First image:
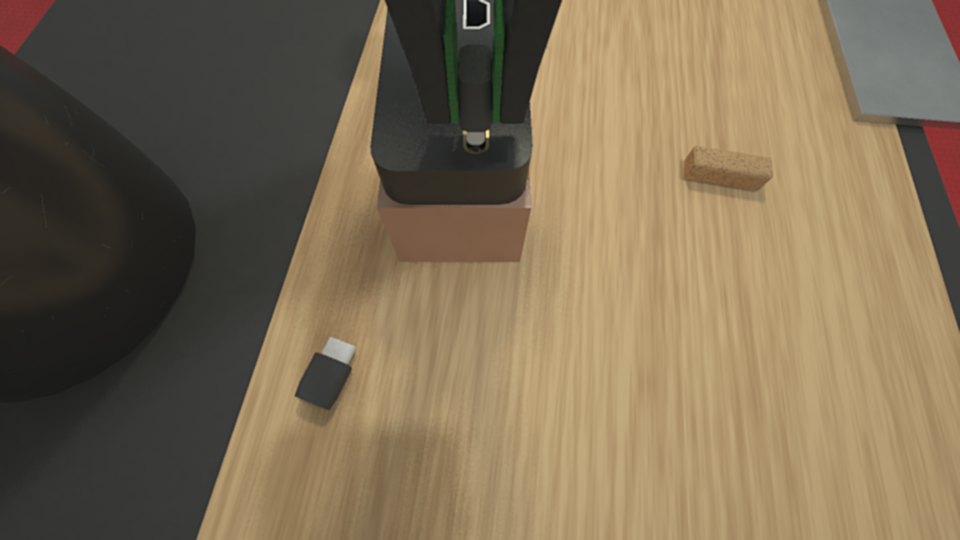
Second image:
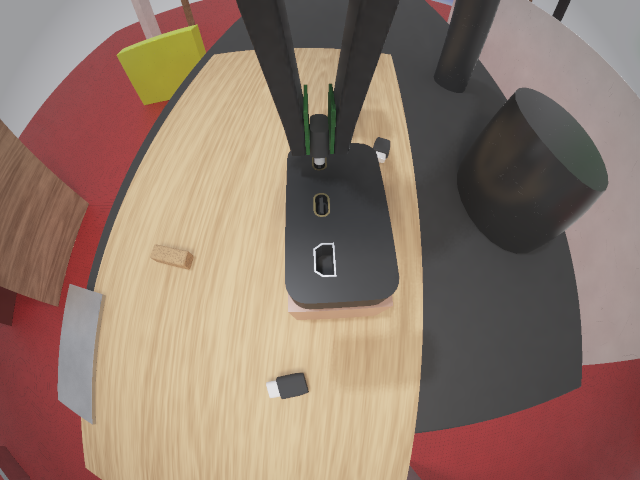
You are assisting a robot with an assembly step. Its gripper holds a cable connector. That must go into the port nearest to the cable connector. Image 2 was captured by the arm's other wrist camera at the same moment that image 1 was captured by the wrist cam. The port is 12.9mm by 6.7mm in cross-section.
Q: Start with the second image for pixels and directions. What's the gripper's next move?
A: It's lined up and straight, so slide it straight in.
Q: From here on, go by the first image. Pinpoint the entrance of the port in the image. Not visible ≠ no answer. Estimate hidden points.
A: (476, 136)
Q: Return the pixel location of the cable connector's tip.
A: (475, 130)
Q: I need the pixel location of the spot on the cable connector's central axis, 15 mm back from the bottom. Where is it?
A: (475, 96)
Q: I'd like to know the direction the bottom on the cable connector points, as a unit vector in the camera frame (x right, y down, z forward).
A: [0.00, 0.39, 0.92]
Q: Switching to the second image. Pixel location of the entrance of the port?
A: (319, 160)
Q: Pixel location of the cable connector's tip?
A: (319, 157)
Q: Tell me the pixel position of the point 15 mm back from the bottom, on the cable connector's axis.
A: (319, 139)
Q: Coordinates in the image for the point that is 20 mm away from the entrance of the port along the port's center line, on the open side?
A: (318, 137)
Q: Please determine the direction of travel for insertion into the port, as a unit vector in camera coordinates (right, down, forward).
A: [0.00, 0.39, 0.92]
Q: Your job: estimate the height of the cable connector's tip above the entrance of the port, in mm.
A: 3.0
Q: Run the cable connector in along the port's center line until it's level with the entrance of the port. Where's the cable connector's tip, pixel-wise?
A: (319, 160)
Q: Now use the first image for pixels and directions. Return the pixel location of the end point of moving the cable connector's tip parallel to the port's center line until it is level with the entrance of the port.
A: (475, 136)
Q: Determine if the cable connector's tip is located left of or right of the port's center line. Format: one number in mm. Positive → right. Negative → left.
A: -0.1
